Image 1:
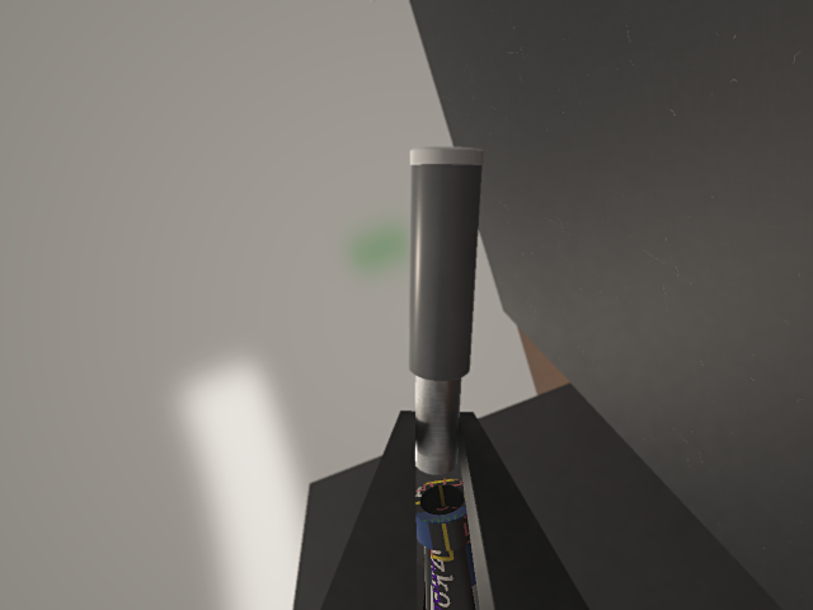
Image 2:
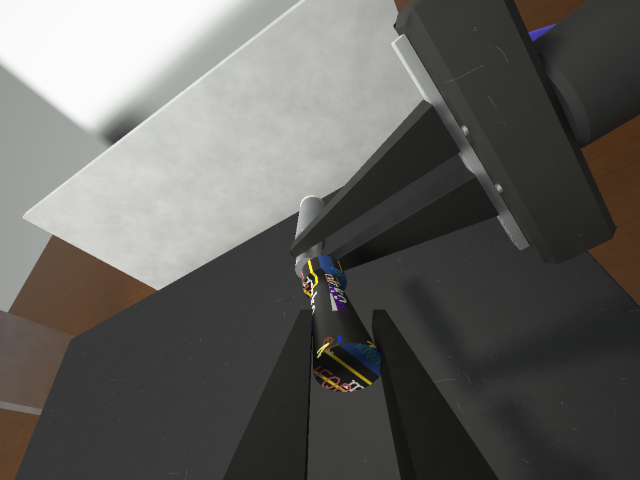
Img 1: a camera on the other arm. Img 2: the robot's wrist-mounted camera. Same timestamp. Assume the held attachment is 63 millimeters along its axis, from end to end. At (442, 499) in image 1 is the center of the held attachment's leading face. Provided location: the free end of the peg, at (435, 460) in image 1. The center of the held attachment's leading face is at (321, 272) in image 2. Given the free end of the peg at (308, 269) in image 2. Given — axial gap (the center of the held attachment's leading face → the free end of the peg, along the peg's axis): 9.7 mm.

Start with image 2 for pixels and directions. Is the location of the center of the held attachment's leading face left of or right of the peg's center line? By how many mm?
right, 7.5 mm

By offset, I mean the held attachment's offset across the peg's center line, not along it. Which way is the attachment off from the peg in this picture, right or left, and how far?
Right, 7.5 mm

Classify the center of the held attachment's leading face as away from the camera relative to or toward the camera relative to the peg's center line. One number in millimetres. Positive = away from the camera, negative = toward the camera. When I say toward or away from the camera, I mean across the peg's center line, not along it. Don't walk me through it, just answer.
-3.7

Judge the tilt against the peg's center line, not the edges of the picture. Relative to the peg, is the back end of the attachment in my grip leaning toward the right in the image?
Yes

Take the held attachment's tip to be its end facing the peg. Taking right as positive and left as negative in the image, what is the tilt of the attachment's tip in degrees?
-10°

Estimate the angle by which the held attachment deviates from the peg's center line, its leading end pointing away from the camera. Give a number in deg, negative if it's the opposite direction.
-5

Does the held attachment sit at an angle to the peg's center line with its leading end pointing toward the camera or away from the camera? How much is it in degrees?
toward, 5 deg
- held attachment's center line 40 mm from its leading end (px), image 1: (458, 592)
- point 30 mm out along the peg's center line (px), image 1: (433, 527)
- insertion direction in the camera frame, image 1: [0.01, -0.96, -0.29]
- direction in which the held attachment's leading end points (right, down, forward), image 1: [-0.17, -0.96, -0.22]
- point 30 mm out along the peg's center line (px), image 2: (306, 300)
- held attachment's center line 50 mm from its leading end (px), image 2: (341, 342)
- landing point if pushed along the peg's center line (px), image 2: (321, 264)
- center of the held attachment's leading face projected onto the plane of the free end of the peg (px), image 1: (443, 475)
